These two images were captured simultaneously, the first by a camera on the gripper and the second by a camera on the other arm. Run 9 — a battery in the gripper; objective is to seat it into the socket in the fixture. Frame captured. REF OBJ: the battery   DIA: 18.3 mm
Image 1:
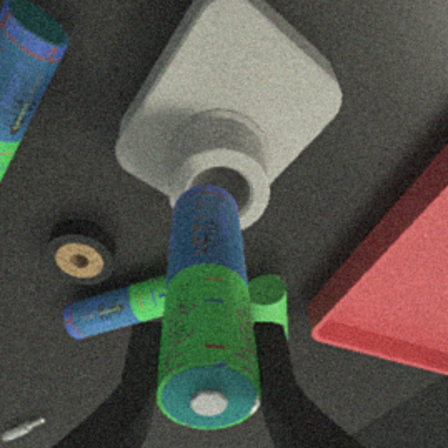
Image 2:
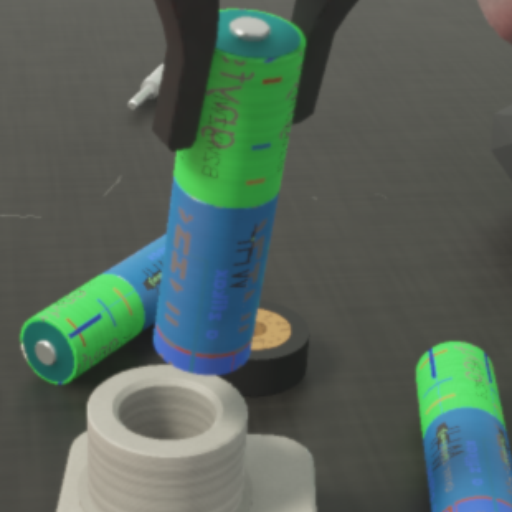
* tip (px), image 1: (205,215)
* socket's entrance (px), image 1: (219,196)
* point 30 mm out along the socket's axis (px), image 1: (221,263)
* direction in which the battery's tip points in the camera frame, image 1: [-0.01, -0.66, 0.75]
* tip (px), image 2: (202,344)
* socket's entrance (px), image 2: (167,407)
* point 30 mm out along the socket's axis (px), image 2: (171,271)
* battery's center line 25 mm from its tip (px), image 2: (218,236)
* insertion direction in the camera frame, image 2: [-0.02, 0.89, 0.45]
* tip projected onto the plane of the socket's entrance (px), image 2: (199,413)
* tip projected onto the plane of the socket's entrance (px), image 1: (205,182)
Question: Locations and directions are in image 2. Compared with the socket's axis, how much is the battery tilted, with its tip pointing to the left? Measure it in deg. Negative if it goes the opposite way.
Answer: 5
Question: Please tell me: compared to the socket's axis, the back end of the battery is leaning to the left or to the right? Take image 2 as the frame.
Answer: right
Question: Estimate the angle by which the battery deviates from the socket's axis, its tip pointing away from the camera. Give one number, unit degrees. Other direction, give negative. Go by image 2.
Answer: 8
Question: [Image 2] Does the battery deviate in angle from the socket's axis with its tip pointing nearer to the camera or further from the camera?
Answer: further
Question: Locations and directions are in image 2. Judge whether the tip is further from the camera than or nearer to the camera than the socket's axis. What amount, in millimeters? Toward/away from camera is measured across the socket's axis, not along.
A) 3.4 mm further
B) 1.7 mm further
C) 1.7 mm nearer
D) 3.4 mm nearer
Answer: C
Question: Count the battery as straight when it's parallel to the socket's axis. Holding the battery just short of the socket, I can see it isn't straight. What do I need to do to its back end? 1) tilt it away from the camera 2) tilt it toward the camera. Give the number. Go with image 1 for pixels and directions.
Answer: 1
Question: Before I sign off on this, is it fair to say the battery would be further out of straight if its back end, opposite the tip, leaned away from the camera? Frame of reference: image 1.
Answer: No
